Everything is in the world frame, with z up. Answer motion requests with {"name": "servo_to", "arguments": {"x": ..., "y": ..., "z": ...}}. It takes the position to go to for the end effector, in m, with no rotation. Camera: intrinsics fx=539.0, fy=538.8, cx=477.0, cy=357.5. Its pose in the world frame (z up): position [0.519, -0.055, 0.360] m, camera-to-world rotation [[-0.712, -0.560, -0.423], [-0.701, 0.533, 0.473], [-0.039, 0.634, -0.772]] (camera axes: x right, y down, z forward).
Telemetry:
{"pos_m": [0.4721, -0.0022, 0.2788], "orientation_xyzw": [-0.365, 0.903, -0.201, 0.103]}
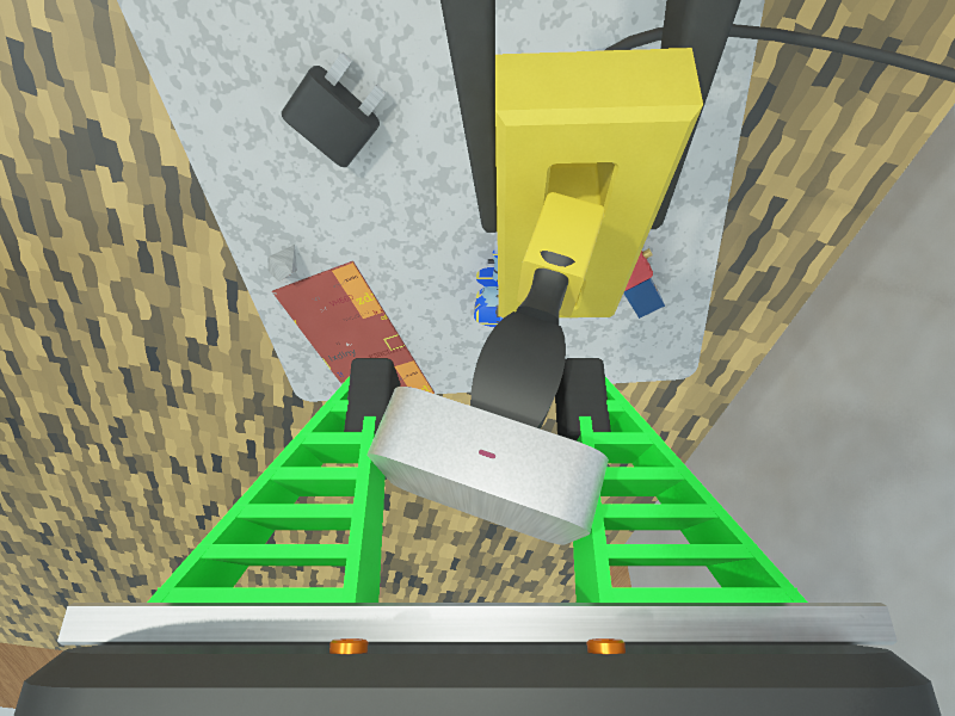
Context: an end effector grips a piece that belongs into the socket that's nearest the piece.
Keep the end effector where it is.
{"name": "servo_to", "arguments": {"x": 0.4721, "y": -0.0022, "z": 0.2788}}

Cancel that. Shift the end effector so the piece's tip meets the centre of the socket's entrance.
{"name": "servo_to", "arguments": {"x": 0.4750, "y": -0.0069, "z": 0.2757}}
